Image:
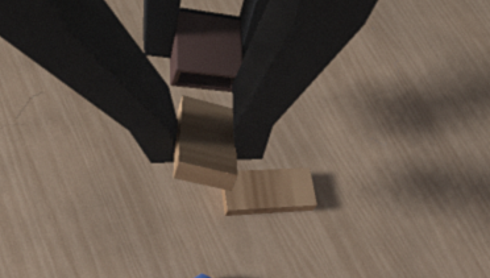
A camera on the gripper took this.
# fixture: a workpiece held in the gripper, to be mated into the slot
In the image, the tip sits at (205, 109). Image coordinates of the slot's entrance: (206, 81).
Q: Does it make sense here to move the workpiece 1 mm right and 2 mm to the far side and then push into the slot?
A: No. Swing the workpiece's rear end 34.4 degrees to the far side, pivoting on its tip. Roll it 3.8 degrees counterclockwise, as seen from its rear end. Then make that move, and push it straight in.

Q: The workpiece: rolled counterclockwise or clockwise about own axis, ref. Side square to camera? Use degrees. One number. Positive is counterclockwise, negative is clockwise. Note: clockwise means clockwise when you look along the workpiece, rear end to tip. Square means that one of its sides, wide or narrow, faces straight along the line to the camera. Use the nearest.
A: -16.1

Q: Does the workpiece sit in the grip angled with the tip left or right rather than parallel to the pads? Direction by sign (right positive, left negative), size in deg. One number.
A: -0.9

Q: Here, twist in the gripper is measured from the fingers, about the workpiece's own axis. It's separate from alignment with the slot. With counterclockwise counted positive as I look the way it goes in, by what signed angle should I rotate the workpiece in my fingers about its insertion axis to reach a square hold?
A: 19.5°

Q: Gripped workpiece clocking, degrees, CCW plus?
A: -19.5°
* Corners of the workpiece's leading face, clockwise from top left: (182, 94), (232, 108), (227, 123), (177, 110)
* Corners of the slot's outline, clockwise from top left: (181, 73), (236, 79), (230, 89), (176, 84)
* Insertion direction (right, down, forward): [-0.06, -0.95, 0.30]
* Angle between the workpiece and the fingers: 55.7 degrees
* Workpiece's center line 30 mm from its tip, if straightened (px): (207, 194)
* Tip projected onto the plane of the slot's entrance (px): (204, 78)
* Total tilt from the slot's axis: 34.5 degrees
